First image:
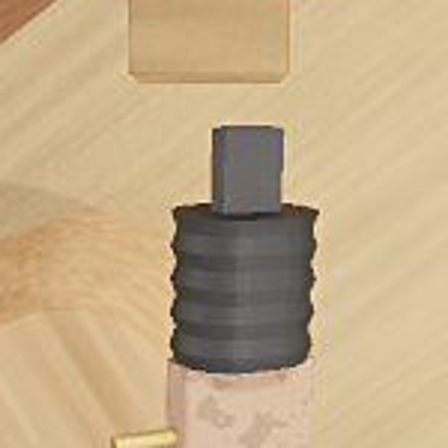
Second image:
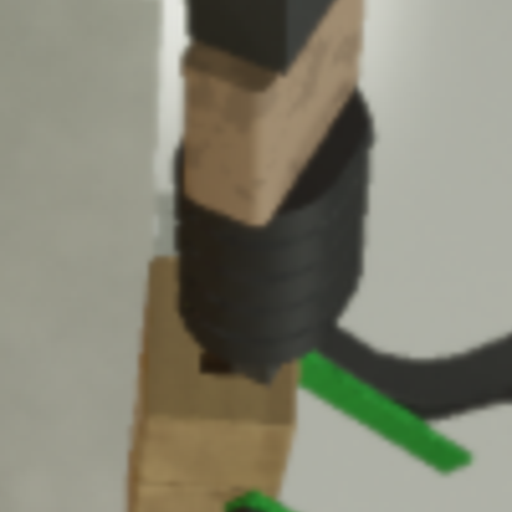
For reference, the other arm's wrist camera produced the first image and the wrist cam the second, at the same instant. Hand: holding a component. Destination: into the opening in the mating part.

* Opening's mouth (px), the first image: [209, 79]
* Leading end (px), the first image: [248, 127]
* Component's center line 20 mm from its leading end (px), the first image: [242, 302]
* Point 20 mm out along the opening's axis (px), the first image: [209, 255]
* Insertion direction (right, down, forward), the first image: [0.00, -0.98, -0.17]
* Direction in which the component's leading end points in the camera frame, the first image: [0.02, -0.96, -0.28]
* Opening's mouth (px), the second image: [222, 339]
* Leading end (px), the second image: [269, 350]
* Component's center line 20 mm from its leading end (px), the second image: [273, 193]
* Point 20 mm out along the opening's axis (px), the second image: [247, 194]
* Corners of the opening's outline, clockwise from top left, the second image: [203, 302], [244, 306], [242, 377], [200, 373]
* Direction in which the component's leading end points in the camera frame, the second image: [-0.05, 0.47, 0.88]
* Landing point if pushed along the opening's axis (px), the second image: [262, 385]
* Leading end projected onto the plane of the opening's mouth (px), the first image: [248, 77]

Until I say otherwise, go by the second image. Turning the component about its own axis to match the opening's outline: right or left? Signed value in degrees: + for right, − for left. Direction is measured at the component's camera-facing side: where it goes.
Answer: 25.7

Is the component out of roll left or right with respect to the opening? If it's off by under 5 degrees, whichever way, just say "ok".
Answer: Left

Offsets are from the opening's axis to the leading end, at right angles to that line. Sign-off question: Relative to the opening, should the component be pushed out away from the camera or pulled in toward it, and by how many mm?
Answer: Out away from the camera, 3.9 mm

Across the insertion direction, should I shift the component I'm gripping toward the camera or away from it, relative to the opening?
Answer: I should shift it away from the camera.

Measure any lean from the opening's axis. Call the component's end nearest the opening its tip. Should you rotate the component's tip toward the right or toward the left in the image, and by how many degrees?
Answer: Toward the left, 6.2°

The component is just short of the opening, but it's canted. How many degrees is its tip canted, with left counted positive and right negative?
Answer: -6.2°

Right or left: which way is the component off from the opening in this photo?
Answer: It's off to the right.

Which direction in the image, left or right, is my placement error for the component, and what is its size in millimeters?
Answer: Right, 4.2 mm

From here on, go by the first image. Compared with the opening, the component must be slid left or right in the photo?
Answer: Left
